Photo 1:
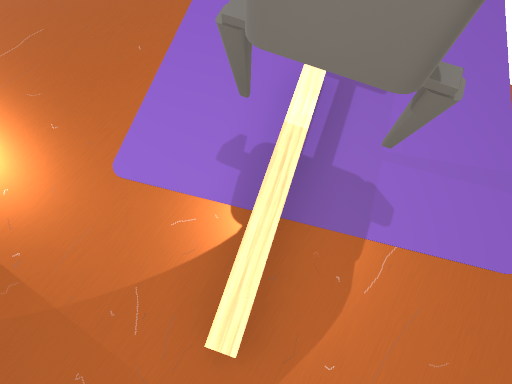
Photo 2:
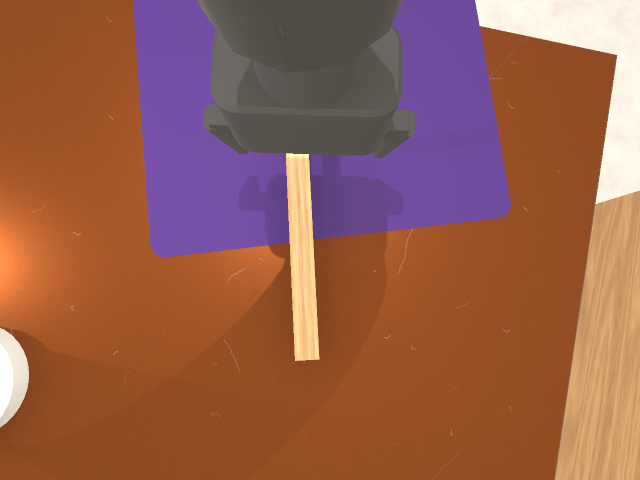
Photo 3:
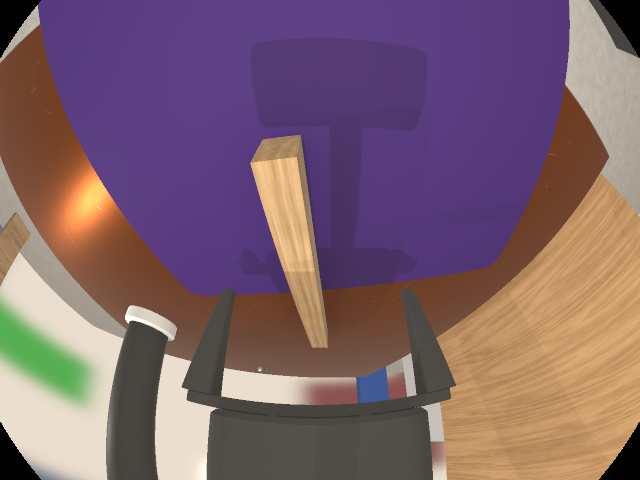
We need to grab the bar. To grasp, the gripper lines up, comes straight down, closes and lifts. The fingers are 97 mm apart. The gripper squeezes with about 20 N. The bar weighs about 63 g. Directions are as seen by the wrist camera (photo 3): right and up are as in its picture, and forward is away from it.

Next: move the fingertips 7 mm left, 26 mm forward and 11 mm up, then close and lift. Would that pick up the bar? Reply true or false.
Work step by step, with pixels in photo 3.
Open fingertips: (237, 267) and (379, 267)
Their height above the table: 14 mm
Way in: clear.
The fingers overlap it by 11 mm from their tips.
Width at the pads: 18 mm
Once gripped, the pads press on it head-on.
Weight: about 63 g
Center of mass: (308, 290), 31 mm horizontally from the middle of where it's gripped
The pads can hold that.
Answer: true

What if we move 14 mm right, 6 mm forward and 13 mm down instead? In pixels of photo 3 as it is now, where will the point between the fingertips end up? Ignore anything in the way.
(341, 312)

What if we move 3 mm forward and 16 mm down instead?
(318, 317)

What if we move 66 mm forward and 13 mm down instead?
(318, 290)

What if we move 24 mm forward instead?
(318, 285)

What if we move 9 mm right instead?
(335, 293)

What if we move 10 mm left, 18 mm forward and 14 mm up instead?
(301, 265)
